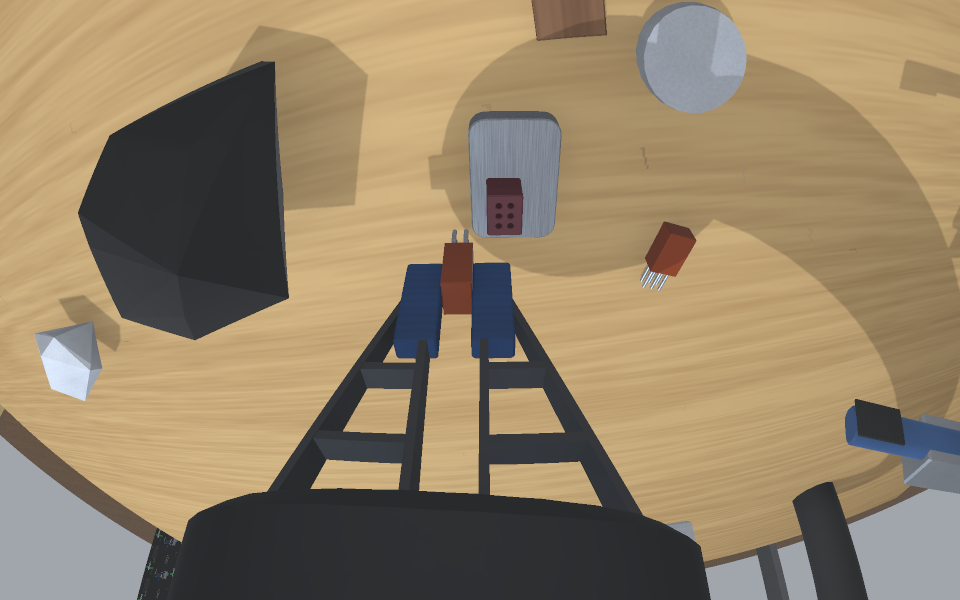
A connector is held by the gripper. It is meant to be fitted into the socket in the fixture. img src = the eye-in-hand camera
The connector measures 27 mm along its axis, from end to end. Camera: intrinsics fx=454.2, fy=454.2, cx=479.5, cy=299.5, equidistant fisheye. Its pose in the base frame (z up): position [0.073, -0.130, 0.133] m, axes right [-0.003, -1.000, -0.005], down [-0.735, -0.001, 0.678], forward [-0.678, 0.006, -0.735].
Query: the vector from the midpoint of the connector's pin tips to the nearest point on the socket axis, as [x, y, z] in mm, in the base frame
[8.7, -13.2, 0.0]

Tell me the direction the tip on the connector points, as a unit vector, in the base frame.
[0.00, 0.00, -1.00]

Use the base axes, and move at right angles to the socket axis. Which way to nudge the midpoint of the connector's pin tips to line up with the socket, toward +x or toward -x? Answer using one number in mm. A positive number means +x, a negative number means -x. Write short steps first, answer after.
Move to the right ≈ 13.2 mm, along [0.00, -1.00, 0.00]
Move further from the camera ≈ -8.7 mm, along [-1.00, 0.00, 0.00]
x: 13.2 × 0.0 + -8.7 × -1.0 = 8.7 mm
=> 8.7

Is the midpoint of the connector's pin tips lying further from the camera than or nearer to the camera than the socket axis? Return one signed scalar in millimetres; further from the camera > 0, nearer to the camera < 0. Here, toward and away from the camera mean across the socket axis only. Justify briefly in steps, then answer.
Tip at x=461, y=240, socket at x=504, y=216
Gap along the axis ≈ 0.2 mm
Pushed straight in, it lands at x=461, y=240
Its miss has a component of 24.1 px further from the camera
Scale that way ≈ 2.76 px/mm
Offset = 24.1 / 2.76 = 8.7 mm
=> 8.7

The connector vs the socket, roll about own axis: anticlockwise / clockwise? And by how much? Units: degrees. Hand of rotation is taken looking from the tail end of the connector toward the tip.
0°
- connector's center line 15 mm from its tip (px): x=459, y=271
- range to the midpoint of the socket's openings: 13.5 cm
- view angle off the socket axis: 32°
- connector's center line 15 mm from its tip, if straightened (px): x=459, y=271
